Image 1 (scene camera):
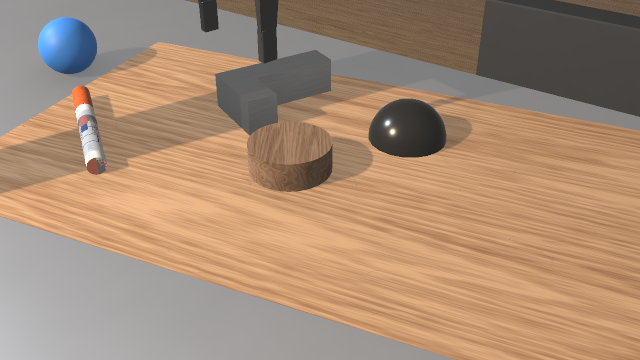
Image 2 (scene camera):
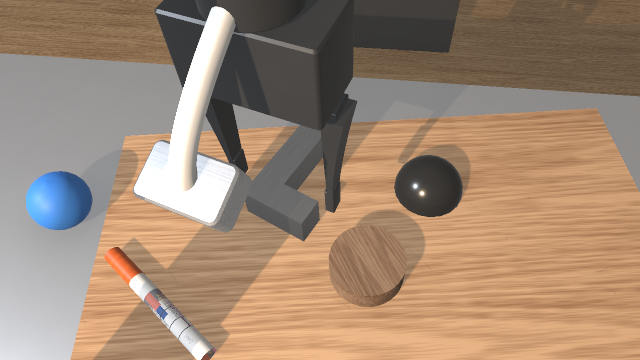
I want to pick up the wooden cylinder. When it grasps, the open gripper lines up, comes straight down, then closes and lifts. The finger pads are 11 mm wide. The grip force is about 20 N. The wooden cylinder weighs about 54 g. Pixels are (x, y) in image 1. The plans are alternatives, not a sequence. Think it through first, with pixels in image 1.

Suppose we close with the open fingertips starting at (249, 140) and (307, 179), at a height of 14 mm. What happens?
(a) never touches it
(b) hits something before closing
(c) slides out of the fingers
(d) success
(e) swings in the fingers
Way in: clear.
The fingers overlap it by 11 mm from their tips.
Width at the pads: 65 mm
Once gripped, the pads press on it about 15° from head-on.
Weight: about 54 g
Center of mass: (290, 155), 13 mm horizontally from the middle of where it's gripped
The pads can hold that.
Answer: d

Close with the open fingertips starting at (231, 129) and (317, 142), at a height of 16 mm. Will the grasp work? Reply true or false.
Way in: a finger hits the wooden cylinder at (326, 131).
Answer: false

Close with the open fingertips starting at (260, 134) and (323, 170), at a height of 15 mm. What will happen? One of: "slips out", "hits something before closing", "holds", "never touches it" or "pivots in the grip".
Way in: clear.
The fingers overlap it by 10 mm from their tips.
Width at the pads: 67 mm
Once gripped, the pads press on it head-on.
Weight: about 54 g
Center of mass: (290, 155), 2 mm horizontally from the middle of where it's gripped
The pads can hold that.
Answer: holds

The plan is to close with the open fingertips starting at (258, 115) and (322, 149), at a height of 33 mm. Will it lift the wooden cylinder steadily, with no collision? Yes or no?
Way in: clear.
Between the pads: nothing. They close 8 mm short of it.
Answer: No

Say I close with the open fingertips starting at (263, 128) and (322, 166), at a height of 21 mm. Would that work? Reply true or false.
Way in: clear.
The fingers overlap it by 4 mm from their tips.
Width at the pads: 67 mm
Once gripped, the pads press on it head-on.
Weight: about 54 g
Center of mass: (290, 155), 1 mm horizontally from the middle of where it's gripped
The pads can hold that.
Answer: true

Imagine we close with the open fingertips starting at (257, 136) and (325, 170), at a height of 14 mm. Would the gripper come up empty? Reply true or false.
Way in: clear.
The fingers overlap it by 11 mm from their tips.
Width at the pads: 67 mm
Once gripped, the pads press on it head-on.
Weight: about 54 g
Center of mass: (290, 155), 1 mm horizontally from the middle of where it's gripped
The pads can hold that.
Answer: false
